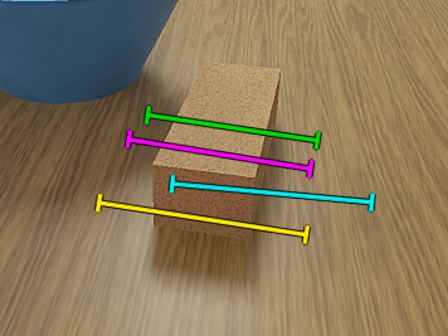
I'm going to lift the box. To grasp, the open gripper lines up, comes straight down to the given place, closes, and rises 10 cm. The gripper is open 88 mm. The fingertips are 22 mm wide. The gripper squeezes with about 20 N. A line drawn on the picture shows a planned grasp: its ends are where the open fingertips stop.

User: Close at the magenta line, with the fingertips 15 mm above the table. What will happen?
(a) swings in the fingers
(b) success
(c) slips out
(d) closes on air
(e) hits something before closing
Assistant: b
